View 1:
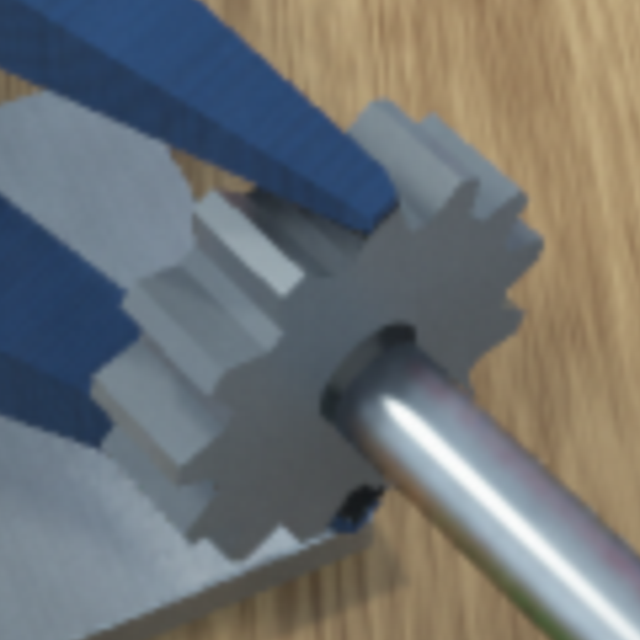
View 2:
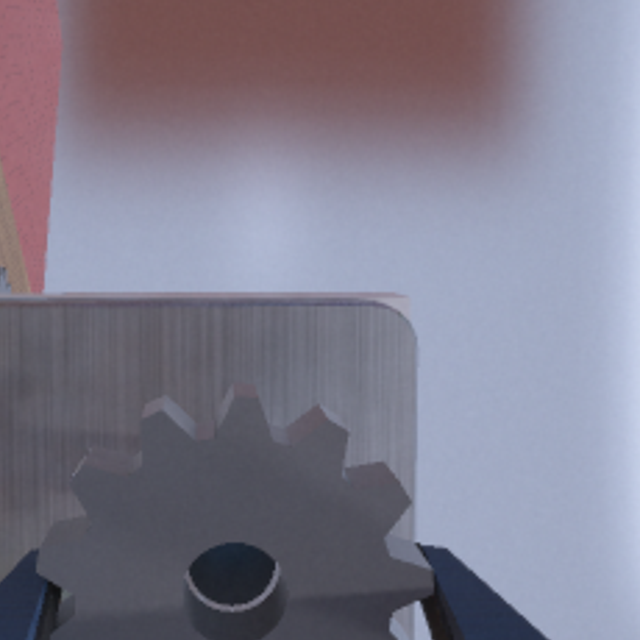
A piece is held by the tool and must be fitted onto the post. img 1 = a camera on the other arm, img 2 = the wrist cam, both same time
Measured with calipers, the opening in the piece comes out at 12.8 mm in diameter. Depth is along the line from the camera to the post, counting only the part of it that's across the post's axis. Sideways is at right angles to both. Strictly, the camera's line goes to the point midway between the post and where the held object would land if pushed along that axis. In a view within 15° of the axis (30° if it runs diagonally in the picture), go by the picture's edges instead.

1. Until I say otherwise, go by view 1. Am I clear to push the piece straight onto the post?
Yes. It's lined up and straight, so slide it straight on.
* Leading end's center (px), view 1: (369, 373)
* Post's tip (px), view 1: (379, 388)
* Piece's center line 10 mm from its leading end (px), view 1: (306, 312)
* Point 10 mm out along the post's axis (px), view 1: (315, 327)
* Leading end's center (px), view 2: (232, 564)
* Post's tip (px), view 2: (231, 563)
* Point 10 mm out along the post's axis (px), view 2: (233, 584)
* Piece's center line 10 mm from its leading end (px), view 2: (233, 585)
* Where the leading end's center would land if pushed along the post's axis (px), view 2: (231, 559)
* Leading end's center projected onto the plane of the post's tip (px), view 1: (382, 386)

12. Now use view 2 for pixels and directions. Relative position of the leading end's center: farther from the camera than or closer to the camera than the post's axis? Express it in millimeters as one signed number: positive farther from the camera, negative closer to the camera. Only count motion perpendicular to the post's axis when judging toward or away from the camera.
-0.5
